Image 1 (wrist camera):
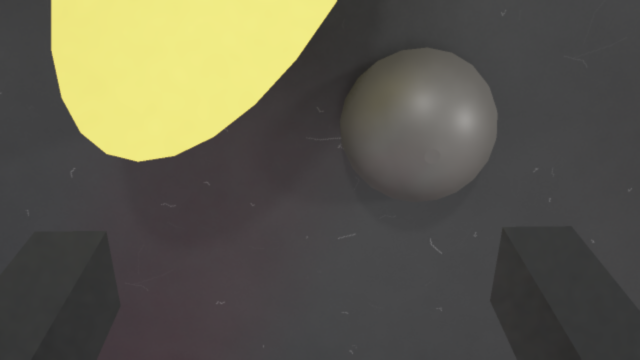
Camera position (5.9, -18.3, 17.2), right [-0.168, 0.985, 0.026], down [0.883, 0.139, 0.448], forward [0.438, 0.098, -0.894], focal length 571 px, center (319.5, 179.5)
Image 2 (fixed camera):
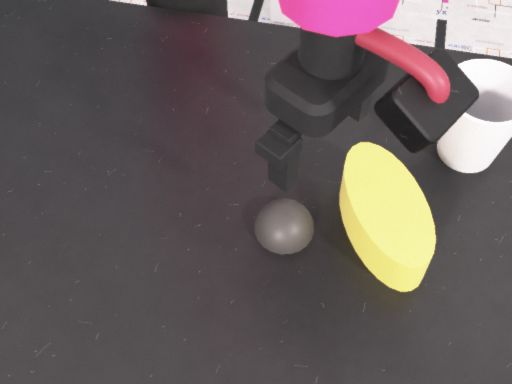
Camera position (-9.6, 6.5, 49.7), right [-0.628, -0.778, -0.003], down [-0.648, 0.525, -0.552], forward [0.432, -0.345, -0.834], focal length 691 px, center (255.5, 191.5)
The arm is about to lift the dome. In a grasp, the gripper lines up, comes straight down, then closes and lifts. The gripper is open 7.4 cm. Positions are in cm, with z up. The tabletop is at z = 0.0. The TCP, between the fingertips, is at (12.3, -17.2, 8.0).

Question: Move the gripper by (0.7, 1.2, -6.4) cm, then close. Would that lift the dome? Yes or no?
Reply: No
